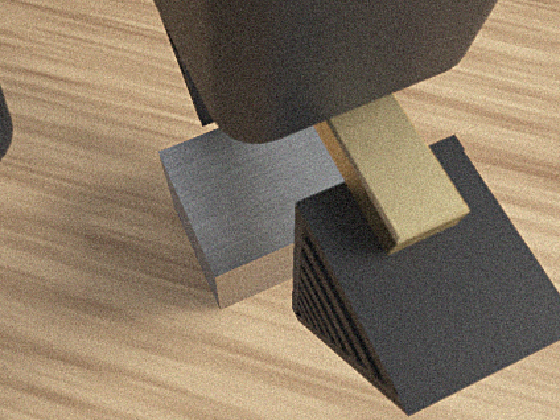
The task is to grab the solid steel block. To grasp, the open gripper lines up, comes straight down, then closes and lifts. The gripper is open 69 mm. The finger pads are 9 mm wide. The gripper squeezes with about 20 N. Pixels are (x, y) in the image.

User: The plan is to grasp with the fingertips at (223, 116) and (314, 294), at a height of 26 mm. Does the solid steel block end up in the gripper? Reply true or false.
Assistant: true
